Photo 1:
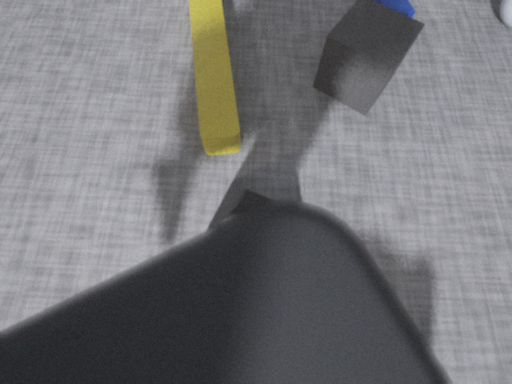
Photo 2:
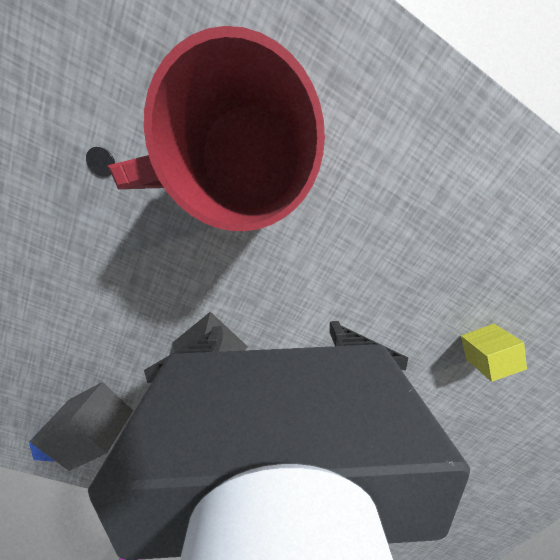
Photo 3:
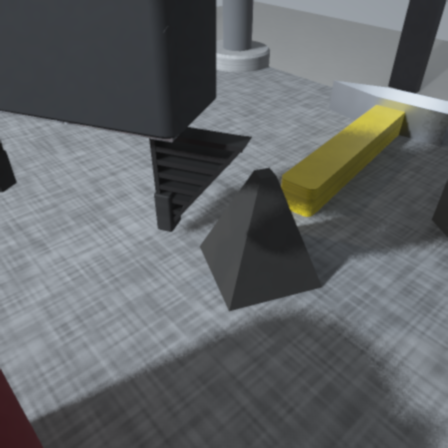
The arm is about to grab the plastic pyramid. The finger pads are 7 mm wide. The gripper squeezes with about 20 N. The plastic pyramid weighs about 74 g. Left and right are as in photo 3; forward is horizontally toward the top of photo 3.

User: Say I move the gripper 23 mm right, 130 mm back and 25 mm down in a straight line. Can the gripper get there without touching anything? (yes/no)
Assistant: no
